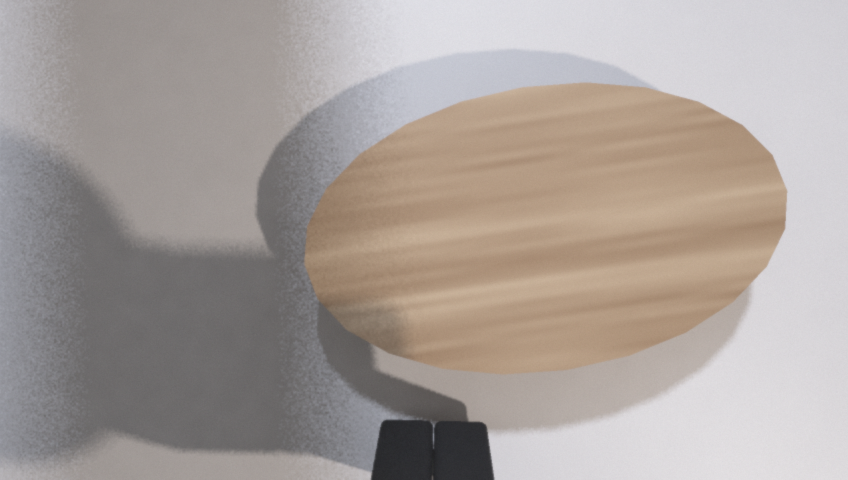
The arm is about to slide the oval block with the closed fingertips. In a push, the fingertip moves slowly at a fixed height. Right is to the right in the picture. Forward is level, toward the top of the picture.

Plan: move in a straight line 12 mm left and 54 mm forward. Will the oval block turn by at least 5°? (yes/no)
yes
